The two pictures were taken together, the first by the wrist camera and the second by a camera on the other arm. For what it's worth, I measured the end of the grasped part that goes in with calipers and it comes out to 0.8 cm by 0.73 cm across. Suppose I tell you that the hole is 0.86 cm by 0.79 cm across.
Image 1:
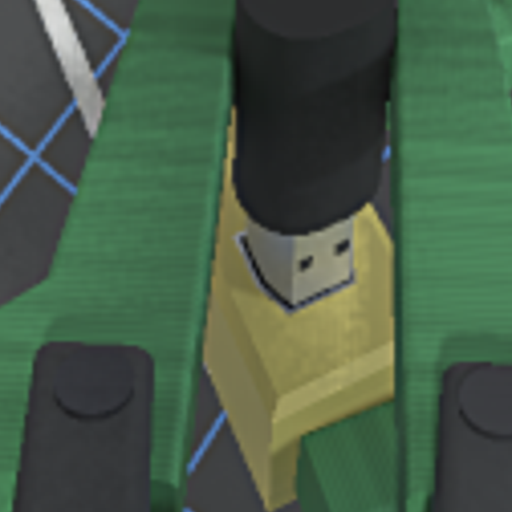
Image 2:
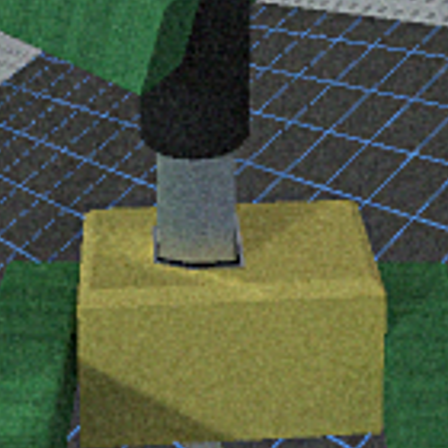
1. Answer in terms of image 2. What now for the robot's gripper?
It's lined up and straight, so slide it straight in.
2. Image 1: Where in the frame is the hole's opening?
[300, 256]
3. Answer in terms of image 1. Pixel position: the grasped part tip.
[302, 257]
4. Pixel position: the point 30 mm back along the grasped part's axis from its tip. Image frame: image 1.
[314, 38]
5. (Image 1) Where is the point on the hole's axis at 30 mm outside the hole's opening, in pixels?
[312, 36]
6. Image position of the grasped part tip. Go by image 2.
[194, 241]
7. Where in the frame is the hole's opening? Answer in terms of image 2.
[197, 242]
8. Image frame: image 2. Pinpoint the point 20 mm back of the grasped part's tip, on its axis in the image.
[193, 52]
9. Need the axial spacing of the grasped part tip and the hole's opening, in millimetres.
0.2 mm
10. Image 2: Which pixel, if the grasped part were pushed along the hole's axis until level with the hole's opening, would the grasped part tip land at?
[194, 242]
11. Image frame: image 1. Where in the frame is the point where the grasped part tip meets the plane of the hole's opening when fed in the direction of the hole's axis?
[302, 258]
